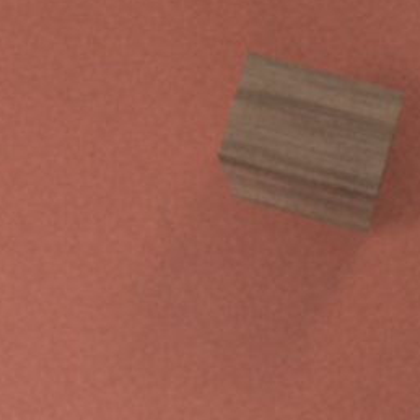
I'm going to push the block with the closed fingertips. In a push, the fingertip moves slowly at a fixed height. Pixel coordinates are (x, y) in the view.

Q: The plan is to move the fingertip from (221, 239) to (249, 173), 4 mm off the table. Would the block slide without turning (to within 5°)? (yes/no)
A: no
